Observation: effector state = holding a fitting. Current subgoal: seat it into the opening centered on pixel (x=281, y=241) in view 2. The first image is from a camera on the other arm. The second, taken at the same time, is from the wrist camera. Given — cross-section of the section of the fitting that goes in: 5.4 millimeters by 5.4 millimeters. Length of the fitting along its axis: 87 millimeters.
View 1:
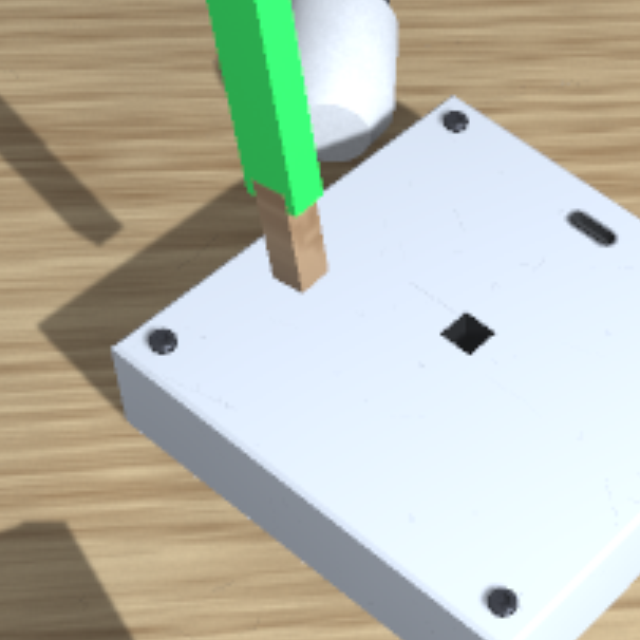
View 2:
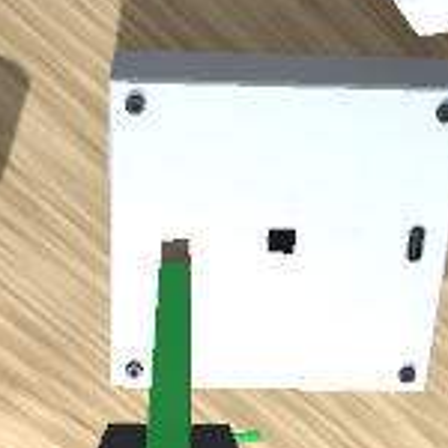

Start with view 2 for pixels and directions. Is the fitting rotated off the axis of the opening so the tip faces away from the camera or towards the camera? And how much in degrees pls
Away, 6 degrees

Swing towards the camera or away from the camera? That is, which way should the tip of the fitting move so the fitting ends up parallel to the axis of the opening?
Towards

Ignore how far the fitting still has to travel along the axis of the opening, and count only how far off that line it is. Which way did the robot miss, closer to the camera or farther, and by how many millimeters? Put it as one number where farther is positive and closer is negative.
-13.5 mm

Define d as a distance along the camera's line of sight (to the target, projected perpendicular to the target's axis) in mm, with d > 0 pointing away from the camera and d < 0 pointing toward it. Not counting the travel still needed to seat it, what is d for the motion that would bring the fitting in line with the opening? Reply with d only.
13.5

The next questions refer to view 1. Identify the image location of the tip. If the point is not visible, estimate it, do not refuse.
(300, 275)

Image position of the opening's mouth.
(467, 333)

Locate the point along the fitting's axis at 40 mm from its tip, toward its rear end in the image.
(255, 39)

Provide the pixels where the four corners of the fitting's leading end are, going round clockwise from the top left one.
(272, 278), (299, 255), (328, 271), (302, 294)

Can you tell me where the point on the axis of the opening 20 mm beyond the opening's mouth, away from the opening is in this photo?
(471, 246)

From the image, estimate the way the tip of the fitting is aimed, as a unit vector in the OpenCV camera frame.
[-0.01, 0.63, 0.78]

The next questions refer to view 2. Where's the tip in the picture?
(176, 251)

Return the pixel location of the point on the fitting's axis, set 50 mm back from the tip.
(171, 384)

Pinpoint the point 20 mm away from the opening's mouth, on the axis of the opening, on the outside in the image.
(289, 288)

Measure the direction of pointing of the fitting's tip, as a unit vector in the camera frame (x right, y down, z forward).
[-0.02, -0.32, 0.95]

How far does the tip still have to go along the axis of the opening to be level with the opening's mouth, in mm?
24.8 mm

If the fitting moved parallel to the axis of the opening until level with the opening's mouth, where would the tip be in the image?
(177, 195)

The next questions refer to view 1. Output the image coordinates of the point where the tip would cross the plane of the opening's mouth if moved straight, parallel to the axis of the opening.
(309, 384)
